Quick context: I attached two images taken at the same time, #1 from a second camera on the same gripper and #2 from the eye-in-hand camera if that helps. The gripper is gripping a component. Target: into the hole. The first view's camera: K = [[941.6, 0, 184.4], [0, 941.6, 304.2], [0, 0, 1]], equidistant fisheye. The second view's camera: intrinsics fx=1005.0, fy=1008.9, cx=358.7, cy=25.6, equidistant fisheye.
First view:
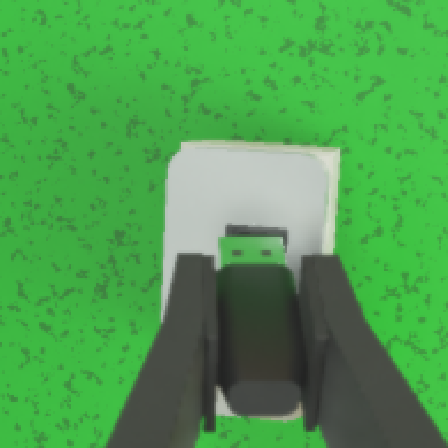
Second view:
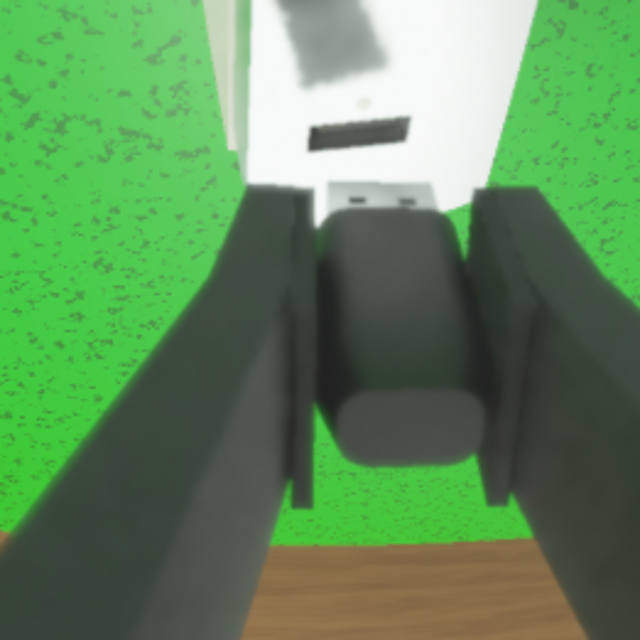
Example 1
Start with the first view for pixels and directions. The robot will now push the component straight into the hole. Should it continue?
Not yet. Tilt the component's tail end 10° to the left and 27° toward the top of the picture, pivoting on its tip. Then push it straight in.
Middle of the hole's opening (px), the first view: (256, 239)
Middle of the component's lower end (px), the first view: (249, 245)
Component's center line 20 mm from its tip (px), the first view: (256, 311)
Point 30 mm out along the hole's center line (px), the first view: (233, 260)
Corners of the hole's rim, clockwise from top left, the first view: (225, 224), (288, 228), (287, 254), (224, 249)
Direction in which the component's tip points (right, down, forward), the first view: [0.00, -0.61, 0.79]
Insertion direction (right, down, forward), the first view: [0.20, -0.19, 0.96]
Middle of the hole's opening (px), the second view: (358, 134)
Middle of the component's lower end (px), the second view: (378, 197)
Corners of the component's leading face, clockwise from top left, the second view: (325, 178), (432, 179), (430, 215), (324, 214)
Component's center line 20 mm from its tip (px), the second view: (390, 287)
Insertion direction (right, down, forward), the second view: [-0.22, -0.66, 0.72]
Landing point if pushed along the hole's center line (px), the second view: (359, 133)
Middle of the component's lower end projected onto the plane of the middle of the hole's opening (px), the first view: (256, 239)
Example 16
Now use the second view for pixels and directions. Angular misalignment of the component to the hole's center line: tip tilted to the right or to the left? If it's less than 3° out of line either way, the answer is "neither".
Right
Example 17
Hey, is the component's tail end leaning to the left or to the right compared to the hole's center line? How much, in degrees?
4° left
